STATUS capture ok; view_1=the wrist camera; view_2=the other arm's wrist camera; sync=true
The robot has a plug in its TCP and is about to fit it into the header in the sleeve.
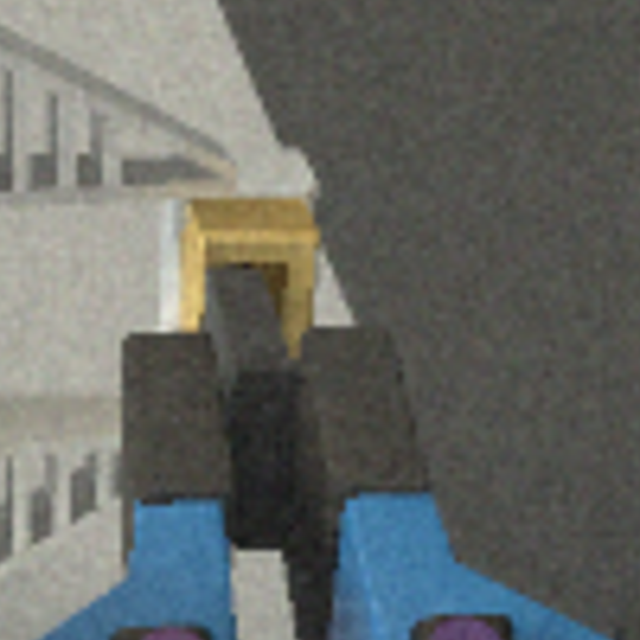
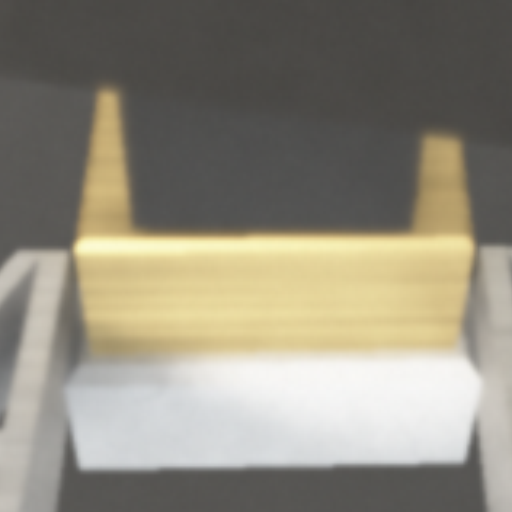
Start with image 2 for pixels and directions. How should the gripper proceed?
Shift the plug 3 mm to the far side. Then slide it straight in.
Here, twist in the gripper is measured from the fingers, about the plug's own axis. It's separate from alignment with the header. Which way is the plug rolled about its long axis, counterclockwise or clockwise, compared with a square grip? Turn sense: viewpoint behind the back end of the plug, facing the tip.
Clockwise
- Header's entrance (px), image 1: x=253, y=341
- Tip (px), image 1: x=226, y=341
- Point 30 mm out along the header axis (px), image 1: x=299, y=481
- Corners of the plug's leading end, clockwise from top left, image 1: x=206, y=265, x=258, y=266, x=246, y=413, x=196, y=413
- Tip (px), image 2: x=274, y=194
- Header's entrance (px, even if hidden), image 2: x=277, y=156
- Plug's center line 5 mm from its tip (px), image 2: x=274, y=140
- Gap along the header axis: 0 mm
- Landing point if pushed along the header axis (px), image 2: x=274, y=195
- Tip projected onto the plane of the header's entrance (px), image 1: x=226, y=340
